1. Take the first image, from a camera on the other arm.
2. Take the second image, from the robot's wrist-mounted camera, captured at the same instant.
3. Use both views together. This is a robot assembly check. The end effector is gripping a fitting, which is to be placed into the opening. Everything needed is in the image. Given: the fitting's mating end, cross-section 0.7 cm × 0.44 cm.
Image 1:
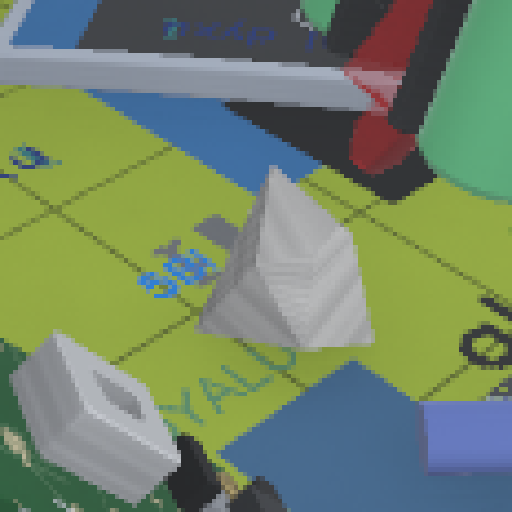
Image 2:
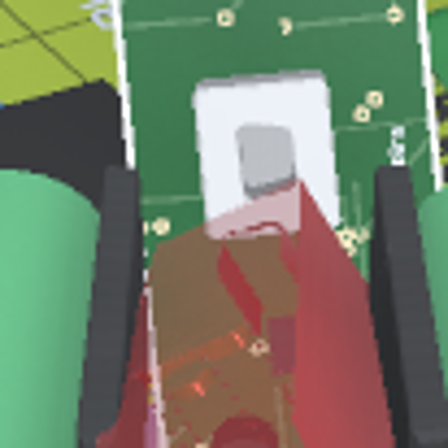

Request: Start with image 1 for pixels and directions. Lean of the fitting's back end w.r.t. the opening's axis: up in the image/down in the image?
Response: Up
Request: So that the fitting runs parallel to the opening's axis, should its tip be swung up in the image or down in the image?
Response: Up
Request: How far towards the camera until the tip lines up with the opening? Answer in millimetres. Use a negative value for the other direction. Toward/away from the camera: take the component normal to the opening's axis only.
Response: 0.0
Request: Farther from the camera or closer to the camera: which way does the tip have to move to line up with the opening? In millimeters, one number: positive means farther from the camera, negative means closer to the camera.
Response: 0.0
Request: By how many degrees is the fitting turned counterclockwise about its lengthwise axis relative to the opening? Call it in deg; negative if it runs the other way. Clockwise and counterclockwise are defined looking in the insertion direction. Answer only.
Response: 24
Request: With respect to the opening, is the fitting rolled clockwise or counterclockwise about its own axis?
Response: Counterclockwise
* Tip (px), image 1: [361, 166]
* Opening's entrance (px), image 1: [120, 396]
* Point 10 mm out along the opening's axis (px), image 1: [185, 334]
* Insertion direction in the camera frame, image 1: [-0.71, 0.66, 0.25]
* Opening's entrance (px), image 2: [267, 160]
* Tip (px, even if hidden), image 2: [271, 246]
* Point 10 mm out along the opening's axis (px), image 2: [268, 180]
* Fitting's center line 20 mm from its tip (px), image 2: [260, 360]
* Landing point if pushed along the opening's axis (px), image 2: [267, 160]
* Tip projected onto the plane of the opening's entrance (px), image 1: [120, 396]
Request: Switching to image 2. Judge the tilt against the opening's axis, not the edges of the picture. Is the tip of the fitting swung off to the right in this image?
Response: Yes.
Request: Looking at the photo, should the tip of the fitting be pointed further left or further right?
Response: It should be pointed further left.
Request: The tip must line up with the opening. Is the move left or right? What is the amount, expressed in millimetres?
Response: 0.0 mm
